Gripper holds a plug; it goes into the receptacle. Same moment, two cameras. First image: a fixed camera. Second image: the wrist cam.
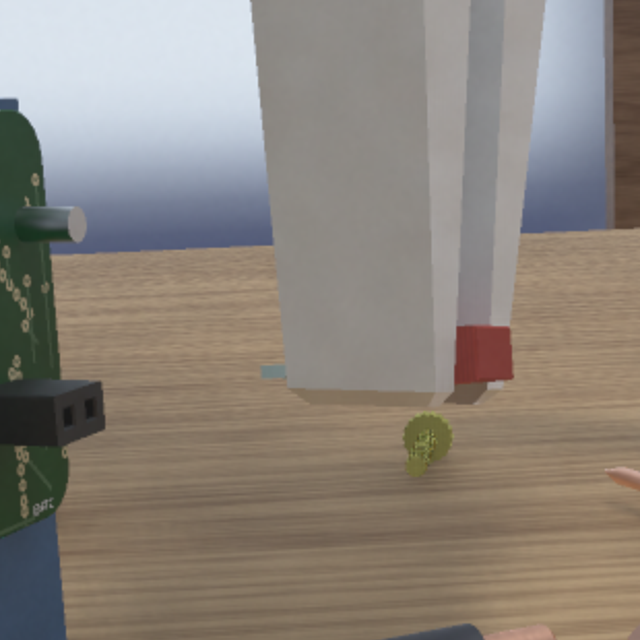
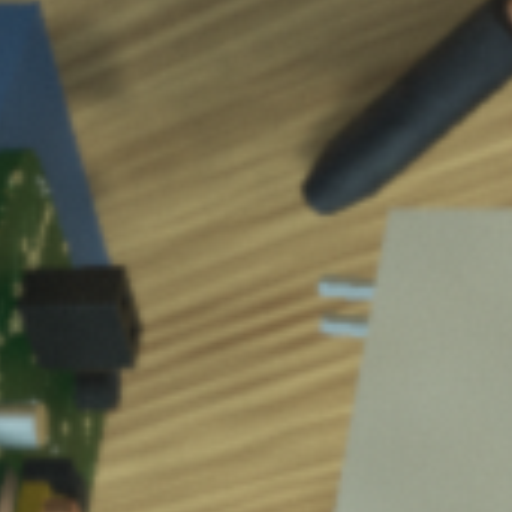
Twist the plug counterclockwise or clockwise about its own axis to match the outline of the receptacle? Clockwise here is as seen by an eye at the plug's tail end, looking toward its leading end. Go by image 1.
counterclockwise

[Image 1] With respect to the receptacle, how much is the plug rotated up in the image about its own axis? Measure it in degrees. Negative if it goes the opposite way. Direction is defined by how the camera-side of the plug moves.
+9
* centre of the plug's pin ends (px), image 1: (274, 372)
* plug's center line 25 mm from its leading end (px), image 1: (473, 354)
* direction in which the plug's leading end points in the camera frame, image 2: [-0.99, -0.10, 0.05]
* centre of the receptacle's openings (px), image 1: (80, 413)
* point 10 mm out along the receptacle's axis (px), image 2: (219, 317)
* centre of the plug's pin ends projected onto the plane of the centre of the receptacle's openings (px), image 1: (107, 368)
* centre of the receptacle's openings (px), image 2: (130, 318)
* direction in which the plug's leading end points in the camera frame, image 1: [-0.92, 0.03, 0.40]
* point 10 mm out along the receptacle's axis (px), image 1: (155, 416)

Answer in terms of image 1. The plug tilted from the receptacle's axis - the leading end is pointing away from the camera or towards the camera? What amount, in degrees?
away, 3 degrees

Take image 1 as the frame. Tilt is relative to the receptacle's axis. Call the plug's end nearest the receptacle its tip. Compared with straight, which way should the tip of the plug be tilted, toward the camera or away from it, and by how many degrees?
Toward the camera, 3°
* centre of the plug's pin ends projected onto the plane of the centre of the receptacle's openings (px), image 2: (111, 304)
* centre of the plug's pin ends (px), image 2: (321, 303)

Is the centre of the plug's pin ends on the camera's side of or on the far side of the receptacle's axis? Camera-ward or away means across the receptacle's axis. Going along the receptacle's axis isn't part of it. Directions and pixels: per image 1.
far side

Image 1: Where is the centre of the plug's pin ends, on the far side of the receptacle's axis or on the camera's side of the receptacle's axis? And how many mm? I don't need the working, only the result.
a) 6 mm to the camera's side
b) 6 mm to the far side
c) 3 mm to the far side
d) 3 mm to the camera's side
b

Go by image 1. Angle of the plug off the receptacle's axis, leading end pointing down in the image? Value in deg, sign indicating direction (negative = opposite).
+6

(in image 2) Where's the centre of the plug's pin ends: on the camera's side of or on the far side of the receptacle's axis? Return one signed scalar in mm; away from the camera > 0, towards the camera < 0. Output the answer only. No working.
-8

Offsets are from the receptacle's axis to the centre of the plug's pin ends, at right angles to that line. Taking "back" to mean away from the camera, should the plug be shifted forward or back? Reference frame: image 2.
back
